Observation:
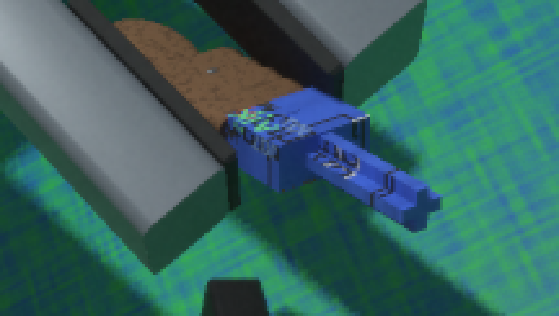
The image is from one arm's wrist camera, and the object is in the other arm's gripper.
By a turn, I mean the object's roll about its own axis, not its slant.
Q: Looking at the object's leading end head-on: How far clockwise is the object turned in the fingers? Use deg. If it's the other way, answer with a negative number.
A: 25
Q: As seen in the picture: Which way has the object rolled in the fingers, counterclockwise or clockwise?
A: Clockwise
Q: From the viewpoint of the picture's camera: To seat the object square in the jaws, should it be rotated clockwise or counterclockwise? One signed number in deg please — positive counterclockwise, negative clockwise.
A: 25
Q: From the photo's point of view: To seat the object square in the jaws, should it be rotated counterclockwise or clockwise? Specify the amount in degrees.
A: Counterclockwise, 25°
